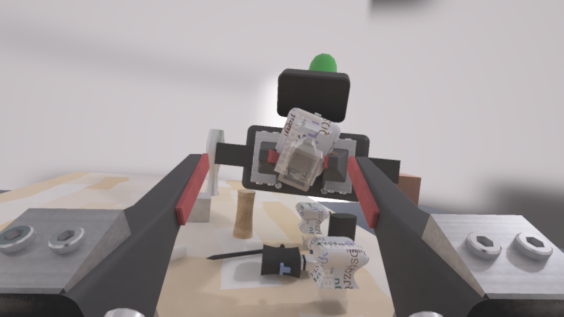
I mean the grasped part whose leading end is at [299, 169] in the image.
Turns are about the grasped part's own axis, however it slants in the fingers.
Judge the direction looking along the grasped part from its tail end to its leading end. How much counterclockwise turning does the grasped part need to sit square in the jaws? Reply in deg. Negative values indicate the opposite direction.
-18
